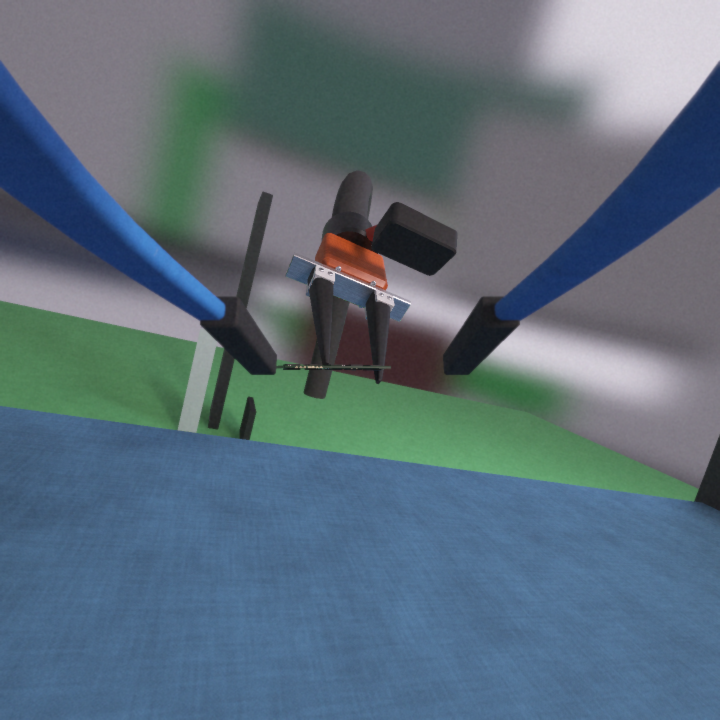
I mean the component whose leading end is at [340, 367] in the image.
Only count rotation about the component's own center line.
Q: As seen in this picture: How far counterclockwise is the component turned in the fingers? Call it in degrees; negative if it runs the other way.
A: 18
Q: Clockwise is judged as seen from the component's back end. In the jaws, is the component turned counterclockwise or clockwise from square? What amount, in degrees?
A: clockwise, 18°
